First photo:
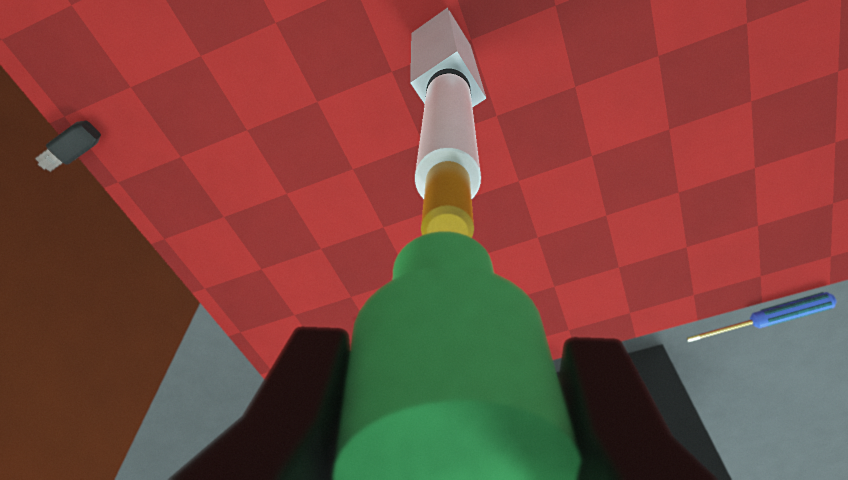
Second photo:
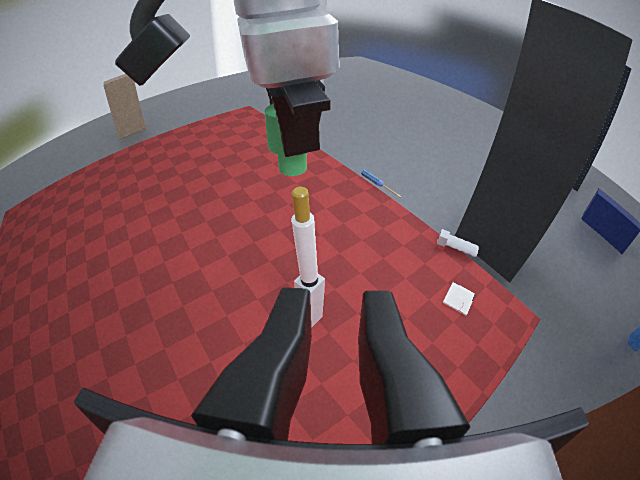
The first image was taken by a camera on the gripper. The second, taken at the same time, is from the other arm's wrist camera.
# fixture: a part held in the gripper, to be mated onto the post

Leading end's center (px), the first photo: (442, 272)
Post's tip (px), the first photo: (447, 232)
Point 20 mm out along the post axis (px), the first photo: (447, 274)
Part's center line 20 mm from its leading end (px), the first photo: (447, 336)
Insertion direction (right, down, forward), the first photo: [0.04, -0.50, 0.86]
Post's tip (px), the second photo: (299, 190)
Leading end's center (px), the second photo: (292, 168)
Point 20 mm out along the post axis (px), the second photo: (297, 171)
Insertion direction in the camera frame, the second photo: [0.03, 0.64, 0.77]
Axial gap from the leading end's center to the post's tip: 25 mm
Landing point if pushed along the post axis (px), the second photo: (295, 192)
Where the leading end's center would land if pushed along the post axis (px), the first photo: (443, 219)
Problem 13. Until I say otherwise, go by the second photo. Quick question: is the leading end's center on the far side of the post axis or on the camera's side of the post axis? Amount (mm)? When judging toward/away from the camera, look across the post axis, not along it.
2 mm to the camera's side
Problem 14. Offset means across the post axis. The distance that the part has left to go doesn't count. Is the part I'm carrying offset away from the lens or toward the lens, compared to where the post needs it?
It's offset toward the lens.
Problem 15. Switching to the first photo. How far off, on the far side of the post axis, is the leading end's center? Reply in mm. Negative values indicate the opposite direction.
-4
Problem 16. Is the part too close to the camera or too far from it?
Too close
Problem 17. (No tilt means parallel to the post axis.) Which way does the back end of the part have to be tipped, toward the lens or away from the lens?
Toward the lens
